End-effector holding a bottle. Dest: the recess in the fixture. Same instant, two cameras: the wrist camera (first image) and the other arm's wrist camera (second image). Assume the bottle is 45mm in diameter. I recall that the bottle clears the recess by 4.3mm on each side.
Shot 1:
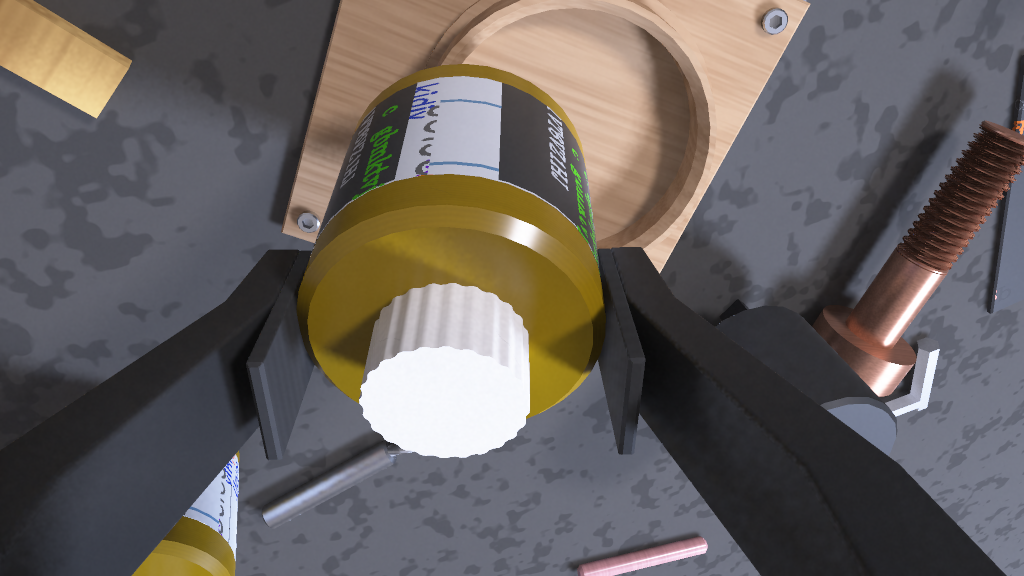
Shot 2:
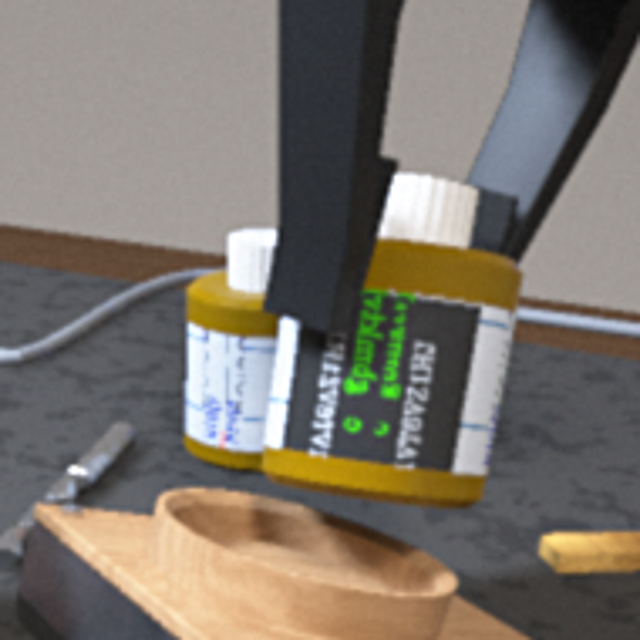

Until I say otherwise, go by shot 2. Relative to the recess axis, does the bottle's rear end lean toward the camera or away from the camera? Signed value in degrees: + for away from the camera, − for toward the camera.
6.6
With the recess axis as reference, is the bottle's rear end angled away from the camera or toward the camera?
Away
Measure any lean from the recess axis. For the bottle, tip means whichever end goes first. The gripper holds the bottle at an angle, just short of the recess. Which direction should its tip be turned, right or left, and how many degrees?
Left, 7.9 degrees
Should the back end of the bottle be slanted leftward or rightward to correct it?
It should be slanted rightward.
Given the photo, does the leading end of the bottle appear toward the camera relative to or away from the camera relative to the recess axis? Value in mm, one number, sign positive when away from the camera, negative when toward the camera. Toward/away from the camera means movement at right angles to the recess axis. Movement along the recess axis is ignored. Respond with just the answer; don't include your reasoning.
17.8
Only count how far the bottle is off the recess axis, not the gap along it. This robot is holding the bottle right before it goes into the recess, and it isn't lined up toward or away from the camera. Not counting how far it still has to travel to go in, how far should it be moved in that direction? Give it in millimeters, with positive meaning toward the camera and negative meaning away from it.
+17.8 mm
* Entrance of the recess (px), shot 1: (567, 149)
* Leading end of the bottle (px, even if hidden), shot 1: (468, 171)
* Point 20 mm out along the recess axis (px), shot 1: (577, 187)
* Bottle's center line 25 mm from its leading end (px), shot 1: (460, 250)
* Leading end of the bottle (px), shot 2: (369, 493)
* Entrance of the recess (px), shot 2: (307, 539)
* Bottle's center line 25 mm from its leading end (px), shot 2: (389, 366)
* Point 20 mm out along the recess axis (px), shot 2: (337, 438)
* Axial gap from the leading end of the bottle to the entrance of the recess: 8.7 mm
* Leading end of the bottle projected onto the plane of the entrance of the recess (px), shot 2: (356, 533)
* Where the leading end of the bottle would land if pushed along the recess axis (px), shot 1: (469, 155)
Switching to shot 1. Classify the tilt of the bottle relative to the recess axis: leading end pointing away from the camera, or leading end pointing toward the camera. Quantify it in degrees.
Toward, 10.0 degrees
